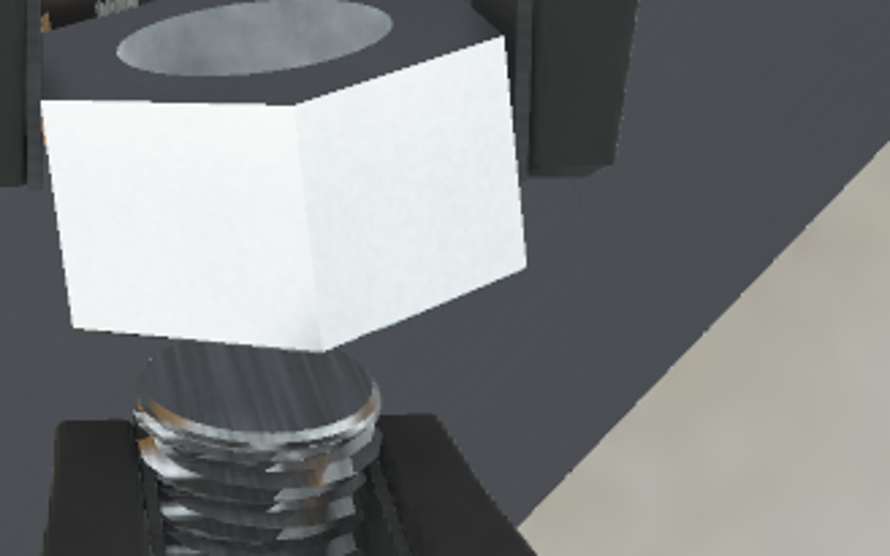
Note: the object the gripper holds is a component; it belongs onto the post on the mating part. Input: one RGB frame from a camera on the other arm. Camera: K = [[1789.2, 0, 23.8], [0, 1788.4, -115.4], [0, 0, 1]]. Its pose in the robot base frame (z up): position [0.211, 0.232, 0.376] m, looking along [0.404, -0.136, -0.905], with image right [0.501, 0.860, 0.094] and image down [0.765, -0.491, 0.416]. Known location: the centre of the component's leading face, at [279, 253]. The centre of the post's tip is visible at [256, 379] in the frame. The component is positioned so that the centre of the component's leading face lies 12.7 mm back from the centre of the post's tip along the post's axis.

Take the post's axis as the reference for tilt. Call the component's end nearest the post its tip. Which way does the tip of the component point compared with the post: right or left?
Right
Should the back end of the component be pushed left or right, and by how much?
Right, 7°
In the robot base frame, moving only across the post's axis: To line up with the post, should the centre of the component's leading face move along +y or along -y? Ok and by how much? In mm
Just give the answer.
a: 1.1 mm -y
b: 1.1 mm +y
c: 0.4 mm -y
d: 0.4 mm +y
a
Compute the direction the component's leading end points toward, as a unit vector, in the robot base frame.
[0.88, -0.38, 0.28]
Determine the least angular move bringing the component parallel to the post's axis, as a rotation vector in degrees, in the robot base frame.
[2, 0, -7]
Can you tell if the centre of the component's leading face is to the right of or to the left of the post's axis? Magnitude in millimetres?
Right, 1.7 mm
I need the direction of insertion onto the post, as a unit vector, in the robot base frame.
[0.83, -0.50, 0.26]
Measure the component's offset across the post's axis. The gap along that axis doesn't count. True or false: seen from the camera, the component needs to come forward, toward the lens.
False
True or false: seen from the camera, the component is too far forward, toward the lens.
True
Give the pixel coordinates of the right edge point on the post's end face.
[372, 384]
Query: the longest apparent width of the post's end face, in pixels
230 px
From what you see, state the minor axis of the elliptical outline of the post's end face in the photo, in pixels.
100 px
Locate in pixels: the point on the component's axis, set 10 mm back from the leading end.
[264, 125]
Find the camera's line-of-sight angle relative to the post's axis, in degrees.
65 degrees
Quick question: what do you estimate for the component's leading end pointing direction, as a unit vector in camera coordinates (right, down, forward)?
[0.14, 0.98, 0.16]
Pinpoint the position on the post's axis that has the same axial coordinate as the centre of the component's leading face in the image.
[257, 226]
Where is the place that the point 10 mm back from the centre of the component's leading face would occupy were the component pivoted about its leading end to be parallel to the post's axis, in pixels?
[281, 125]
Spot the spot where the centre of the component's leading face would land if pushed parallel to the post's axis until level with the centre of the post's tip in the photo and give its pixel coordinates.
[278, 411]
